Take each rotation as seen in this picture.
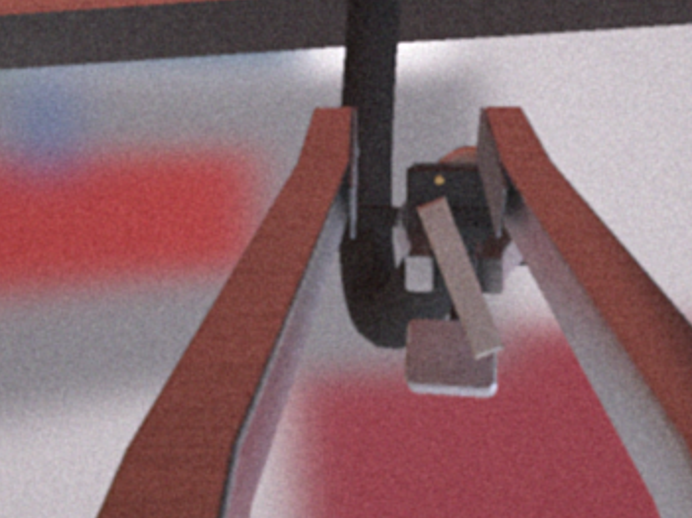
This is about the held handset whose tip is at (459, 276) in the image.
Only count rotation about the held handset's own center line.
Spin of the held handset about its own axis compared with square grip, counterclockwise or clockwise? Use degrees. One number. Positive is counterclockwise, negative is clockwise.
22

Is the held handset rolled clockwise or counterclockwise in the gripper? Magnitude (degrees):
Counterclockwise, 22°
